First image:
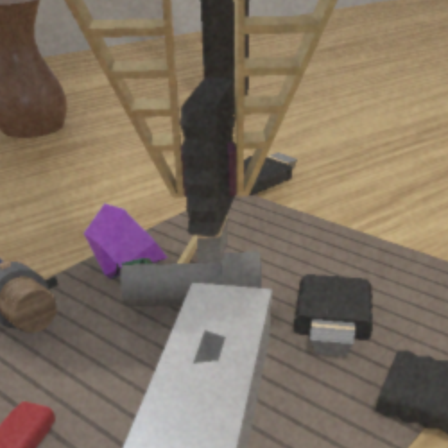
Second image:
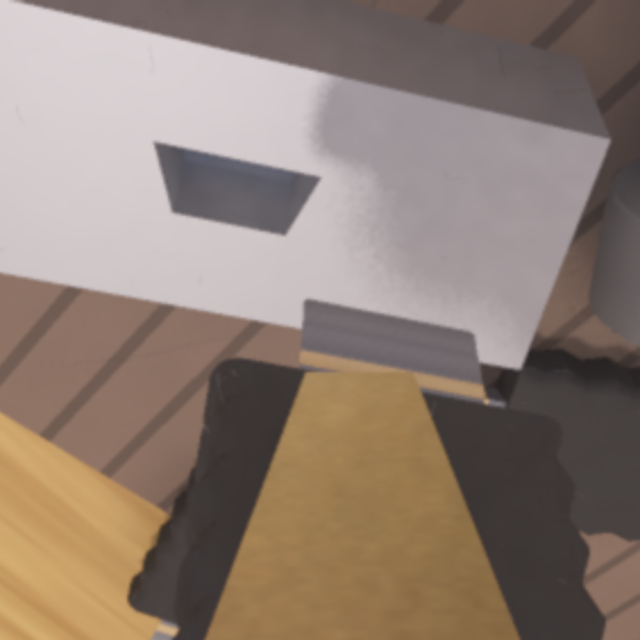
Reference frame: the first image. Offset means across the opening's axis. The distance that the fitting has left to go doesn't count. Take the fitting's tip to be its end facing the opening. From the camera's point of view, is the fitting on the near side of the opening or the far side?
The far side.

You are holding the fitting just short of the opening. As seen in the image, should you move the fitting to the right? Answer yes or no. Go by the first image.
No
